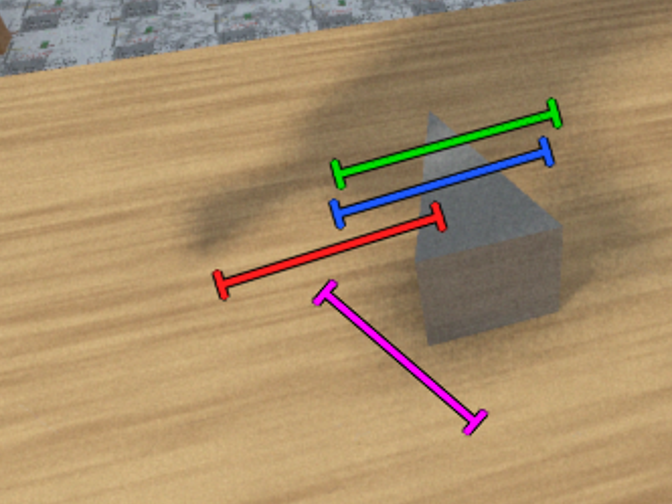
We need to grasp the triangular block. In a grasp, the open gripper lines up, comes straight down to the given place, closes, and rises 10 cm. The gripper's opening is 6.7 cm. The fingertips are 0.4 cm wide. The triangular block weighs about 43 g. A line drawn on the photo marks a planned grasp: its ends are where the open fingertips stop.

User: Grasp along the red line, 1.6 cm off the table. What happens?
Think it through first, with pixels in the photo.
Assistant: Open fingertips: (220, 284) and (438, 216)
Way in: a finger hits the triangular block at (452, 167).
Answer: A finger hits the triangular block on the way in.
